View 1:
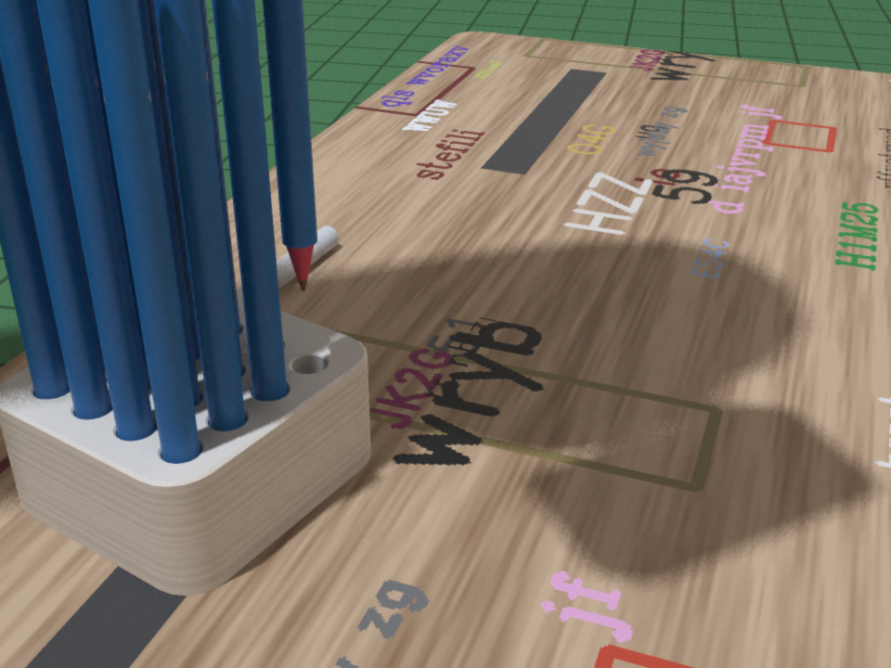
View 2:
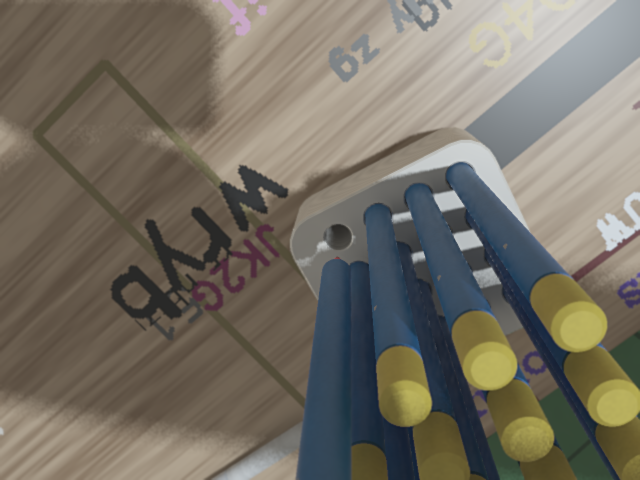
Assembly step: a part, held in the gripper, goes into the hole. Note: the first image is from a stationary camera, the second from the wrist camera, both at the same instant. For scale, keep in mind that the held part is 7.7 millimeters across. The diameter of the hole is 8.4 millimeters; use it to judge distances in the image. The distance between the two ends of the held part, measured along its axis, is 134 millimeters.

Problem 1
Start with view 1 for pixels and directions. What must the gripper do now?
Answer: It's lined up and straight, so push it straight in.
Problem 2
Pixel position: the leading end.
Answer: (303, 290)
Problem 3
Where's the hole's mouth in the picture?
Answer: (309, 363)
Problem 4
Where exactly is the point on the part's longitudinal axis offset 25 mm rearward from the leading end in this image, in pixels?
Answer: (296, 187)
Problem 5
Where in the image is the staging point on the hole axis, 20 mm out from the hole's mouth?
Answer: (304, 287)
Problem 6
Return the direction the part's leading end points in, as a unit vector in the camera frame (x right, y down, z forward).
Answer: [-0.01, 0.86, 0.51]
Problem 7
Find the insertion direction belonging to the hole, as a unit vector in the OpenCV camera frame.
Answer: [-0.01, 0.86, 0.51]
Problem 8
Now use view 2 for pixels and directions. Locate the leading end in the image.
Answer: (337, 257)
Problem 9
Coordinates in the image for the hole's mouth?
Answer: (338, 237)
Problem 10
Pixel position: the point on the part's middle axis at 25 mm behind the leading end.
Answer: (335, 290)
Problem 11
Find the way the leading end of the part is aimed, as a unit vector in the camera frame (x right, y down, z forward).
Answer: [0.04, -0.29, 0.96]
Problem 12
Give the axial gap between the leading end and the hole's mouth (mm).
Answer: 19.3
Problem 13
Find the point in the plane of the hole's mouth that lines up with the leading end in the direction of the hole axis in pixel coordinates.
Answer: (338, 237)
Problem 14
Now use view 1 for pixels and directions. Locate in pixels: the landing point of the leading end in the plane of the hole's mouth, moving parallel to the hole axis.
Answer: (308, 363)
